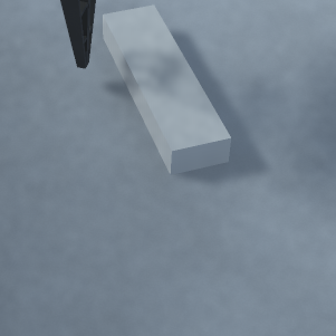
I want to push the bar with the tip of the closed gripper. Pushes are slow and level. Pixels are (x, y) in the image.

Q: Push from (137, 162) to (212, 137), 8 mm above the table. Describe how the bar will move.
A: It slides, and turns counterclockwise by about 25° (seen from above).
